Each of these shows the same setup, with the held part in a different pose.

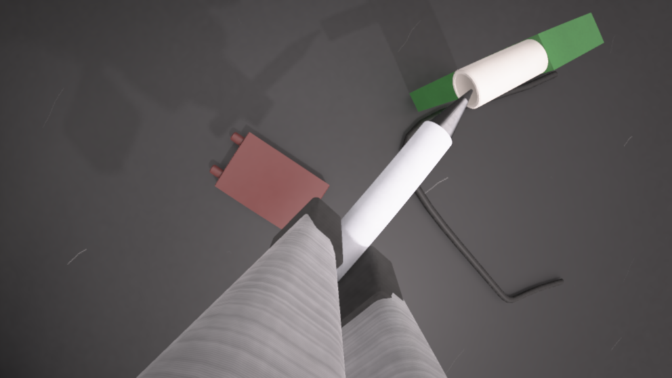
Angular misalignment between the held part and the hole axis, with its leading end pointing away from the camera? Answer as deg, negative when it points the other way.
2
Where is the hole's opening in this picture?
(465, 89)

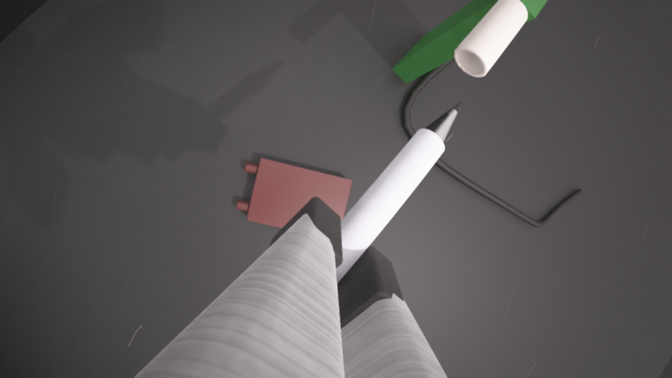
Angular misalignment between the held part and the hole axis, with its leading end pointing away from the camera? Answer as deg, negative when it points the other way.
10
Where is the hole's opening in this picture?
(469, 62)

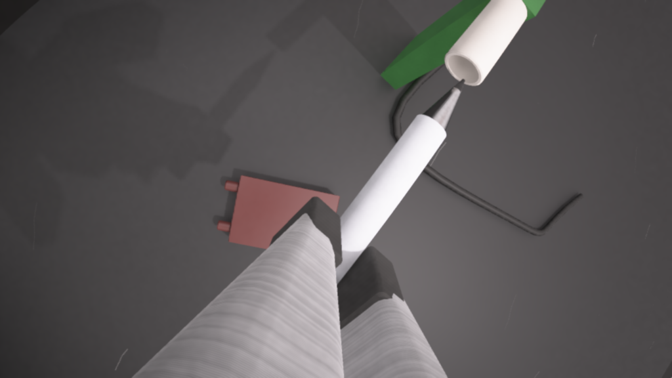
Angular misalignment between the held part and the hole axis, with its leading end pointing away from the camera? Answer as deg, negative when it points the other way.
-1
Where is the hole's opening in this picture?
(462, 69)

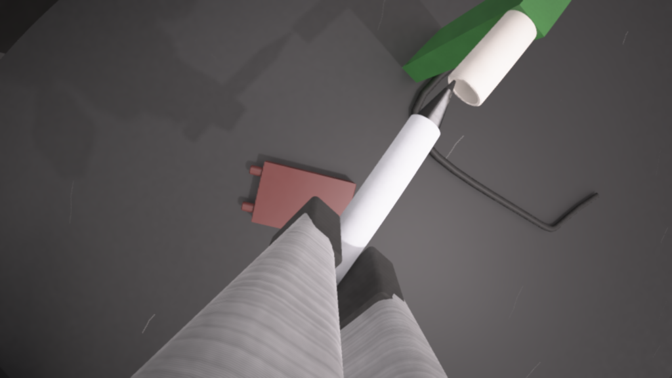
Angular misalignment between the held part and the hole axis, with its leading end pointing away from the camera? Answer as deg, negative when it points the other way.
10
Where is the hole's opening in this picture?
(463, 91)

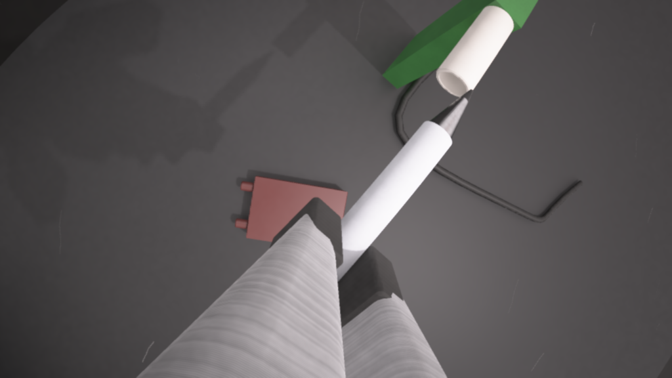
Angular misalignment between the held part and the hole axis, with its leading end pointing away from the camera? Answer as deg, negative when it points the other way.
3
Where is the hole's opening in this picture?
(452, 83)

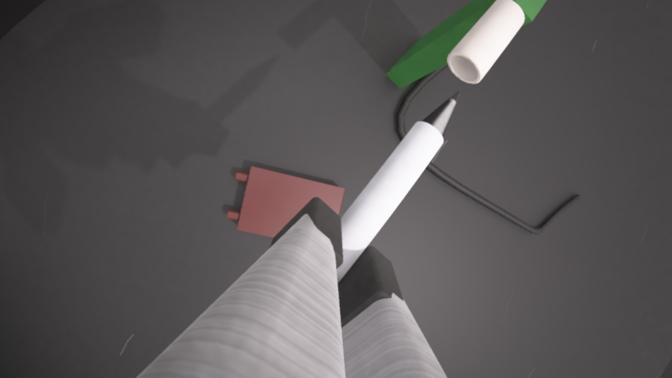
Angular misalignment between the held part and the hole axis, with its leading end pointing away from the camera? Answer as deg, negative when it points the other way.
5
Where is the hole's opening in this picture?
(463, 68)
